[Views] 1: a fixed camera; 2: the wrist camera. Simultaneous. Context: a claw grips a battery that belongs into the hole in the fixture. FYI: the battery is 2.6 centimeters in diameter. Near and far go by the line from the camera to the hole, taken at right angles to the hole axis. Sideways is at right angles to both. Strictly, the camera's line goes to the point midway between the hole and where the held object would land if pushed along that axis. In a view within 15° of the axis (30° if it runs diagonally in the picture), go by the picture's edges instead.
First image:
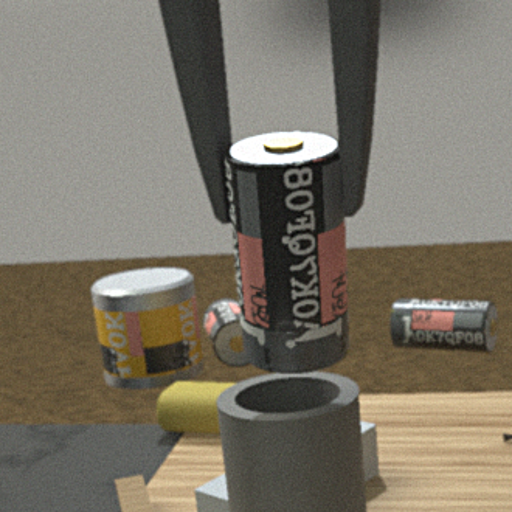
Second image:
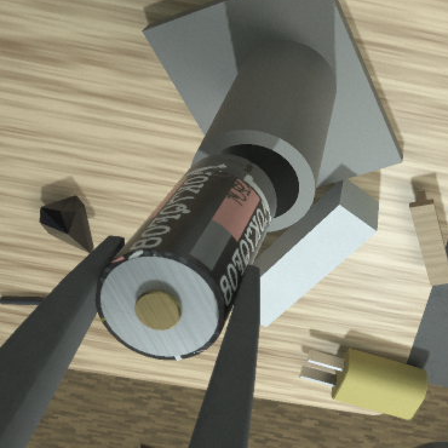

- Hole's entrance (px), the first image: (287, 394)
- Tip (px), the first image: (296, 349)
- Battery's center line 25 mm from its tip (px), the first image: (290, 253)
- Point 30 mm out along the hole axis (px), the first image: (276, 278)
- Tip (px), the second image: (229, 198)
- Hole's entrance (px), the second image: (252, 183)
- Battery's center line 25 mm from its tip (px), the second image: (199, 244)
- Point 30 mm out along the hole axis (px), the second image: (227, 252)
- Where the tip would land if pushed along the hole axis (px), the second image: (239, 171)
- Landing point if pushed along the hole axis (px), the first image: (301, 398)

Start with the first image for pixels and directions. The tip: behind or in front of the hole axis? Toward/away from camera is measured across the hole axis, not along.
In front

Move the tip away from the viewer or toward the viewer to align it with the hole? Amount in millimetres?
4.1 mm away

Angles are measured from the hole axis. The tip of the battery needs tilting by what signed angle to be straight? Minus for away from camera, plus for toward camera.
+11°

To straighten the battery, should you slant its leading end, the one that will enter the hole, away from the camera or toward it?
toward

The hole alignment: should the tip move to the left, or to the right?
Left

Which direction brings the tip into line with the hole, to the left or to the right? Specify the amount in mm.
3.3 mm left

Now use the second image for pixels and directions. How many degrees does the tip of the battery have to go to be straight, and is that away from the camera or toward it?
9°, toward the camera

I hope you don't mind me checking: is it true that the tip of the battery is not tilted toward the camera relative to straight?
Yes
